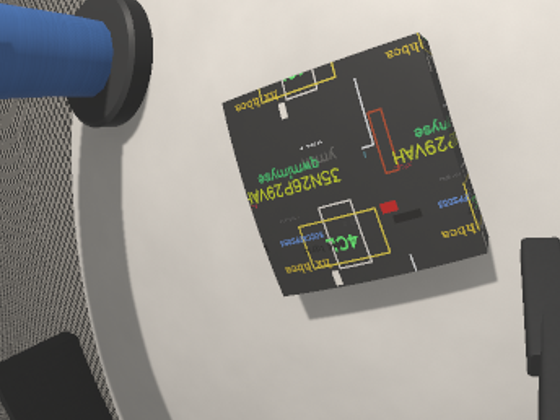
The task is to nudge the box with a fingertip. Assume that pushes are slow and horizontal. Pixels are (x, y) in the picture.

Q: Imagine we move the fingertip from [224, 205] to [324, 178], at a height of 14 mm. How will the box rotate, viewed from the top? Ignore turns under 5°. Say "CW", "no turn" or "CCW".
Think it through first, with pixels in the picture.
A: In the picture, it goes mostly right.
The center of mass is at [349, 173].
The push's line passes through the center of mass.
Pushing right, through the center of mass, slides it with almost no turn.
Answer: no turn
